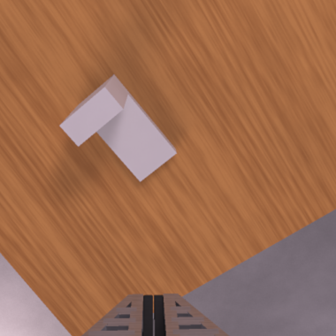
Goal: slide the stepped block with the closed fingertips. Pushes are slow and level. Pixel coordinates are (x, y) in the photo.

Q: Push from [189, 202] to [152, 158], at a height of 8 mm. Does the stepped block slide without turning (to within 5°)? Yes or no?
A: Yes
